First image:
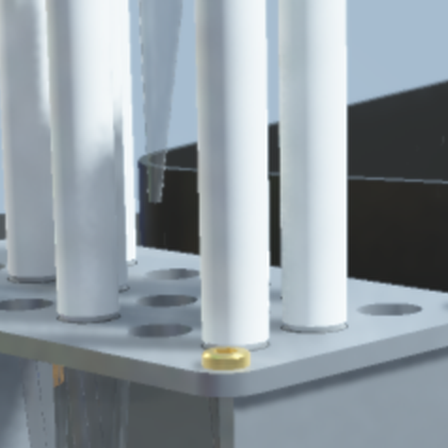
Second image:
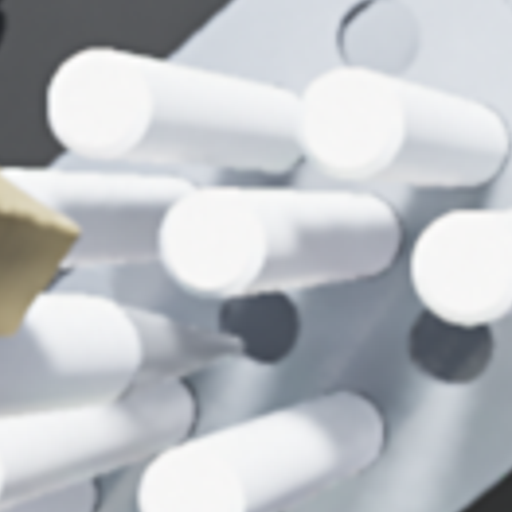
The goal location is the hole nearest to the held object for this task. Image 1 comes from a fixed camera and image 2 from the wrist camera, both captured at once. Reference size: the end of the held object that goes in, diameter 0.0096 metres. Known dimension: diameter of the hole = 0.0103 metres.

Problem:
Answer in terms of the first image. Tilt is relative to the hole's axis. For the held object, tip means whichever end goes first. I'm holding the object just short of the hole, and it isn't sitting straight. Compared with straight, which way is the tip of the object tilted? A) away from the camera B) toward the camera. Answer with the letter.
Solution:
A
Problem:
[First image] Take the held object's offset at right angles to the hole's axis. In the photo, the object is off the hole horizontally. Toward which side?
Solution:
The left side
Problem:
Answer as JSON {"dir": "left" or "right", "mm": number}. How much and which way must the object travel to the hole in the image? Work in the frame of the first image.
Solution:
{"dir": "right", "mm": 1.4}
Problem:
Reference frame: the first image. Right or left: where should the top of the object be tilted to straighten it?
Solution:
left
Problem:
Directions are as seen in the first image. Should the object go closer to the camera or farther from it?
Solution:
Farther
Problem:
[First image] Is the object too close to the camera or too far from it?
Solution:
Too close
